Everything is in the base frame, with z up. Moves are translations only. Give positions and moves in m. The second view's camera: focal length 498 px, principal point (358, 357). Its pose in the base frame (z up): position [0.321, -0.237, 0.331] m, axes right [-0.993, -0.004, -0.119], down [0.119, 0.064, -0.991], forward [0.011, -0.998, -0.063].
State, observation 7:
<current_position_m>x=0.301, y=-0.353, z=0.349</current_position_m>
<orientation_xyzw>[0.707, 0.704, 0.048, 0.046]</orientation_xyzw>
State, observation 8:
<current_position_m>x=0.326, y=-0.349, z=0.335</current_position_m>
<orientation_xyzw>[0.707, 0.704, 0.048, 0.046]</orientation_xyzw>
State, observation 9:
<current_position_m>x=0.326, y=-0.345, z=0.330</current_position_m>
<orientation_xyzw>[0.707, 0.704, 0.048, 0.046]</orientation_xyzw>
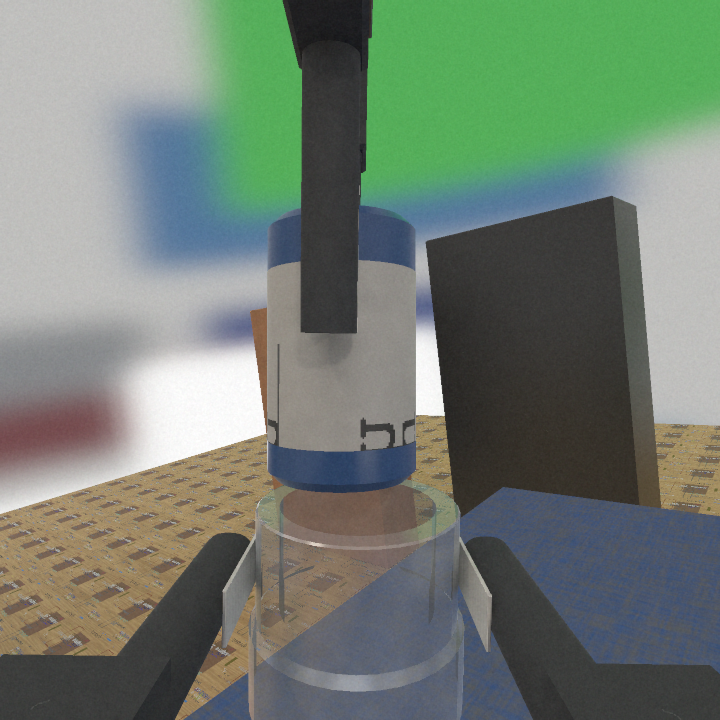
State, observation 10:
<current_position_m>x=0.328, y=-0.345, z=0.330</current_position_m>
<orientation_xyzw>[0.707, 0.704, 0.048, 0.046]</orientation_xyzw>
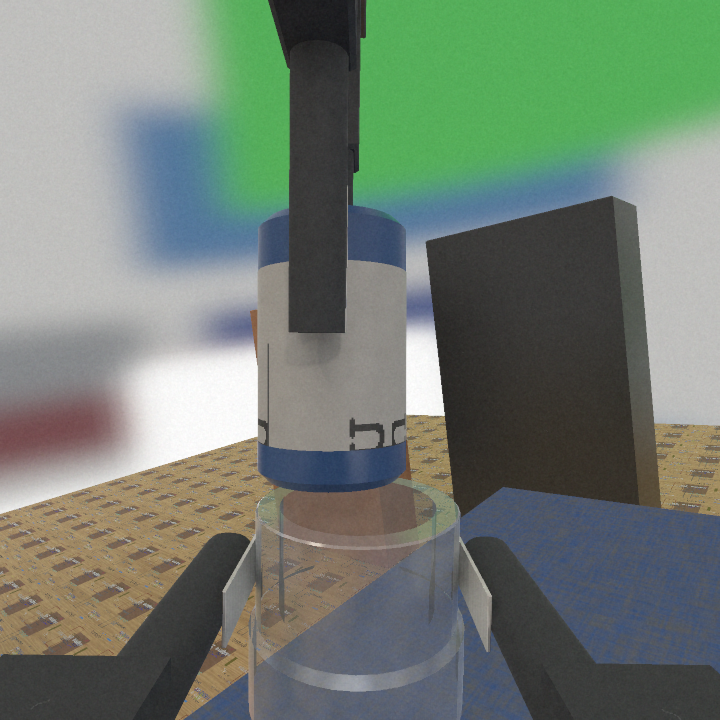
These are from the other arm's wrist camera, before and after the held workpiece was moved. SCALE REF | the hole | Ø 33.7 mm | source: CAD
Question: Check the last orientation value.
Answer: [0.707, 0.704, 0.048, 0.046]
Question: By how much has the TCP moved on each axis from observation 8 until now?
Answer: x=0.002, y=0.004, z=-0.005
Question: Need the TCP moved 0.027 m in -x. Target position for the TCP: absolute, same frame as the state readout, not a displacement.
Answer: x=0.301, y=-0.345, z=0.330
